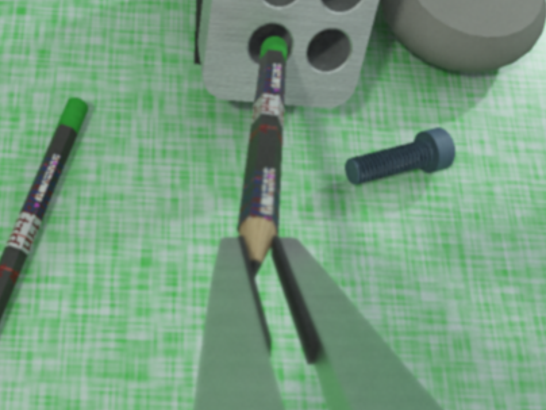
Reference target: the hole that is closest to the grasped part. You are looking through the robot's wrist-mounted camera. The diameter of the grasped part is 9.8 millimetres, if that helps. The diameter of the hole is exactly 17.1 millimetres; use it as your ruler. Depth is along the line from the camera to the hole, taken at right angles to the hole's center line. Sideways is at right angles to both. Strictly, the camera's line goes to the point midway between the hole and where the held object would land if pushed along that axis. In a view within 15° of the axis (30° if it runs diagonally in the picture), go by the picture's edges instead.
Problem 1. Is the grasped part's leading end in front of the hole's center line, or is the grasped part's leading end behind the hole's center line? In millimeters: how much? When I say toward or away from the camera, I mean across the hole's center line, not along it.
0.0 mm
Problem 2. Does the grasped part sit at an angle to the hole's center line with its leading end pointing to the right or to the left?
Right
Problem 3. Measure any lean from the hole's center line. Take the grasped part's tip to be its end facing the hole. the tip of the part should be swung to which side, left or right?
left
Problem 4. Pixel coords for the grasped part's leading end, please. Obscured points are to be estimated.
[274, 48]
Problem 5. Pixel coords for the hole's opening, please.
[270, 46]
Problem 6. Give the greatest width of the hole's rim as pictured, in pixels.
46
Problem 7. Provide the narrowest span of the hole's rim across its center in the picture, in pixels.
41
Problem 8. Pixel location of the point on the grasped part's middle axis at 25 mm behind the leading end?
[272, 71]
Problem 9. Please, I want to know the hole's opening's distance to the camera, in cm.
27.7 cm
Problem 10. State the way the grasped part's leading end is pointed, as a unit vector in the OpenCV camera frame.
[0.17, -0.57, 0.80]
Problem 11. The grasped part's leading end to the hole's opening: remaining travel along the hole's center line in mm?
4.0 mm
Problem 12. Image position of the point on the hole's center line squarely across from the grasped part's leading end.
[271, 49]
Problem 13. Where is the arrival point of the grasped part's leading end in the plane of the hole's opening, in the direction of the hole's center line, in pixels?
[272, 44]
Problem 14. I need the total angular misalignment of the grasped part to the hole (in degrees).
10
